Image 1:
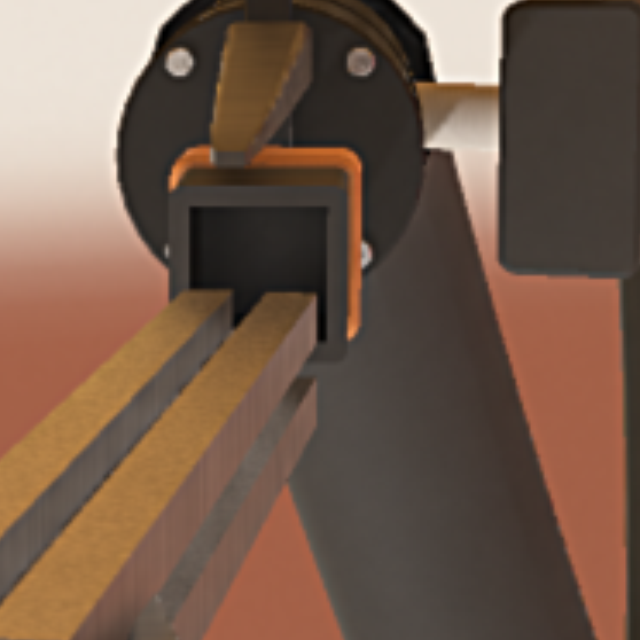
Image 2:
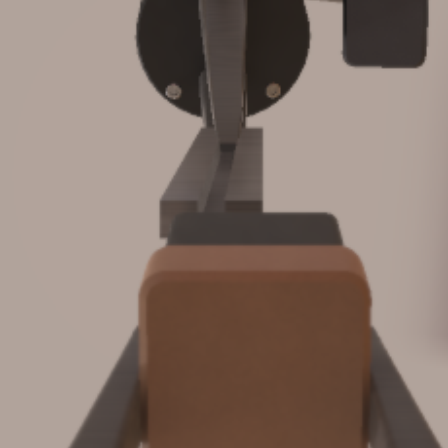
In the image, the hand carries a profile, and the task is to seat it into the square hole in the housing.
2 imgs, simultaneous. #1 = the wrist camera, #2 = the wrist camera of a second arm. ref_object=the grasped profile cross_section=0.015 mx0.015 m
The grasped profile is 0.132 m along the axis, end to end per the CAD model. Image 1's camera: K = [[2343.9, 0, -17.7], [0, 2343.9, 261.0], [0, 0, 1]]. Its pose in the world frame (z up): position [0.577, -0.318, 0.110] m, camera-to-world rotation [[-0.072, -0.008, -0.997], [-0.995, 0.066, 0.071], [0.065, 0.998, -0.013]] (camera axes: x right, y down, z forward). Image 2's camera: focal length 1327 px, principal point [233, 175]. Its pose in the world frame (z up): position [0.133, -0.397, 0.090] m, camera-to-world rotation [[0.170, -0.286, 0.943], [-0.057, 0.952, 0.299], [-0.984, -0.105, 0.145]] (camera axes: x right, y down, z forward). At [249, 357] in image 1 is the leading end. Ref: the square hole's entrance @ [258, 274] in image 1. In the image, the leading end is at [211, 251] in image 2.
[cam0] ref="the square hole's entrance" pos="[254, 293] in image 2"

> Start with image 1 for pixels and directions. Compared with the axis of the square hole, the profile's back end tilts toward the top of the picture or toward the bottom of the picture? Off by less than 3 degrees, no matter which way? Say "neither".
neither
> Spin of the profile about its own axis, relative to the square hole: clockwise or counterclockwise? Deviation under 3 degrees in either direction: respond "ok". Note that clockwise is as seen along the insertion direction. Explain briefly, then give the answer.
Across its leading end, its midline runs from [183, 355] to [316, 360]
Matched to the square hole, that would run from [183, 355] to [316, 360]
So it's rolled about 0°
Answer: ok
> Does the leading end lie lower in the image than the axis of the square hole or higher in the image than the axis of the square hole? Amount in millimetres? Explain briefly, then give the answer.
Leading end at [249, 357], square hole at [258, 274]
Gap along the axis ≈ 20.7 mm
Pushed straight in, it lands at [257, 325]
Its miss has a component of 51.3 px toward the bottom of the picture
Scale that way ≈ 8.15 px/mm
Offset = 51.3 / 8.15 = 6.3 mm
Answer: 6.3 mm lower
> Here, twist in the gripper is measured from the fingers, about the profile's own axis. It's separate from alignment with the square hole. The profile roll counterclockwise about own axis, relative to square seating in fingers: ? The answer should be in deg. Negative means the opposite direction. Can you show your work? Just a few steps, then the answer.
Across its leading end, its midline runs from [183, 355] to [316, 360]
Square in the fingers, that would run from [183, 355] to [316, 359]
So it's rolled about 0°
Answer: 0
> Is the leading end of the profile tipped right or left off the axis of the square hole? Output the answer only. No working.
right
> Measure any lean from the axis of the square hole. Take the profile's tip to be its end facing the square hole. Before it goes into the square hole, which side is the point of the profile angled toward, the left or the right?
It's angled toward the right.
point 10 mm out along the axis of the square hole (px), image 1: [254, 287]
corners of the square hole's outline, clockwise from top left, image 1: [189, 206], [327, 207], [326, 342], [189, 340]
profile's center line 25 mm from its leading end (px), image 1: [216, 401]
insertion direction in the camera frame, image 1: [0.16, -0.15, 0.98]
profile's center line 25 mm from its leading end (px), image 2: [217, 225]
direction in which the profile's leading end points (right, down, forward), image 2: [-0.02, 0.12, -0.99]
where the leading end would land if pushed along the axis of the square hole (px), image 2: [206, 293]
